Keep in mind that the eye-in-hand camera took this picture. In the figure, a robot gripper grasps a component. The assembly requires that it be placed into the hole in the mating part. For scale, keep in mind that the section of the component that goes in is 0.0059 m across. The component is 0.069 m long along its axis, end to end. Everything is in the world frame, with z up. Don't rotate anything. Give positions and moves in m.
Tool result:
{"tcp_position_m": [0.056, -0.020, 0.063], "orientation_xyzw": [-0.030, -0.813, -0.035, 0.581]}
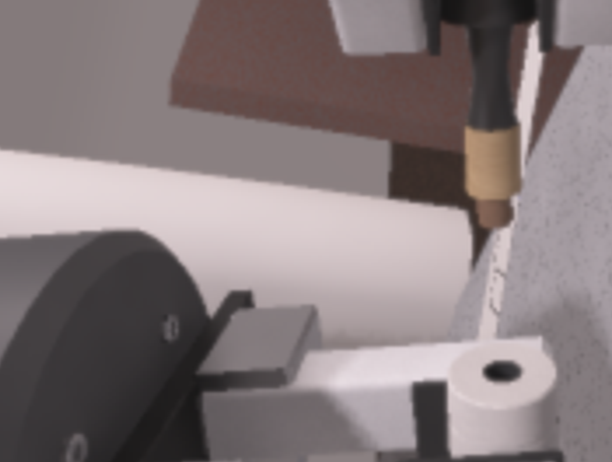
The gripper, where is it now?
[0.056, -0.020, 0.063]
